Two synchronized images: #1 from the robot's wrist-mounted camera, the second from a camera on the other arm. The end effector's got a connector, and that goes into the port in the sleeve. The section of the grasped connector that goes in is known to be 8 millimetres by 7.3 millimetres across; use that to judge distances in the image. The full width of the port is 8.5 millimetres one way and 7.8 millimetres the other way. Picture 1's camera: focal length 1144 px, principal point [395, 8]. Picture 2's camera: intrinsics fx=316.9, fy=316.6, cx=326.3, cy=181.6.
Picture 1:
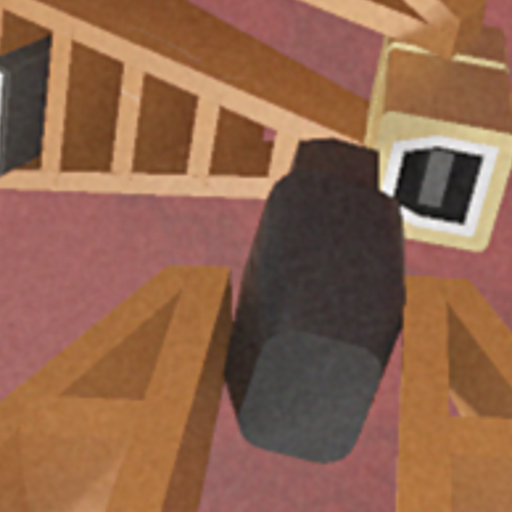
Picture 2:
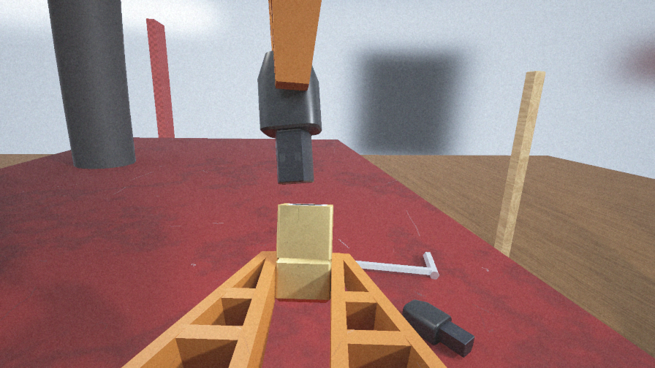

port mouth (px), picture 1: [435, 183]
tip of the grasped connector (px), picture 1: [328, 175]
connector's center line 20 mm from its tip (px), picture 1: [317, 305]
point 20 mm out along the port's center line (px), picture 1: [436, 322]
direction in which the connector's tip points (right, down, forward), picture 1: [-0.01, -0.35, 0.94]
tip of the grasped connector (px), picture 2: [295, 183]
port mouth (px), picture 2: [307, 204]
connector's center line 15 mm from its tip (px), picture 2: [291, 120]
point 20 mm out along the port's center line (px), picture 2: [309, 131]
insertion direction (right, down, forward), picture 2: [-0.03, 1.00, -0.04]
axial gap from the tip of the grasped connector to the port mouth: 5.5 mm
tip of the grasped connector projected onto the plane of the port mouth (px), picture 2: [294, 206]
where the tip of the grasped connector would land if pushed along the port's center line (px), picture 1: [333, 143]
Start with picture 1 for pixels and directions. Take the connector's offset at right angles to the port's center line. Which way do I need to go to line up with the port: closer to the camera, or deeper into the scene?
Deeper into the scene.
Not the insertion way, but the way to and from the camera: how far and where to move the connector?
3.8 mm farther from the camera
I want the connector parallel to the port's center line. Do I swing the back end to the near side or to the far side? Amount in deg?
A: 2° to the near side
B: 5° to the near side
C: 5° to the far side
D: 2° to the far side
C
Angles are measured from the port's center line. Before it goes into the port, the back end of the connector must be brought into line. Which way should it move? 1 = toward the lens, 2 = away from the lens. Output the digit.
2
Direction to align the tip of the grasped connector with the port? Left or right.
right
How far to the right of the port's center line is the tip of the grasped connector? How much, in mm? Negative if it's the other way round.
-10.2
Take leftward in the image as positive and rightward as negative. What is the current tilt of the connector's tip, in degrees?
2°
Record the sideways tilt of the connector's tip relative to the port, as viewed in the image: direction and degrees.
Left, 2°
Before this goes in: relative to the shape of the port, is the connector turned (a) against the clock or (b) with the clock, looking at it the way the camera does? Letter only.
b
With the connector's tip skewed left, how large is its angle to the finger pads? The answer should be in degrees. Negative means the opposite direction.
2
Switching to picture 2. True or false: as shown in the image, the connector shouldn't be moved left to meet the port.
True
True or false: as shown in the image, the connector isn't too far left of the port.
False
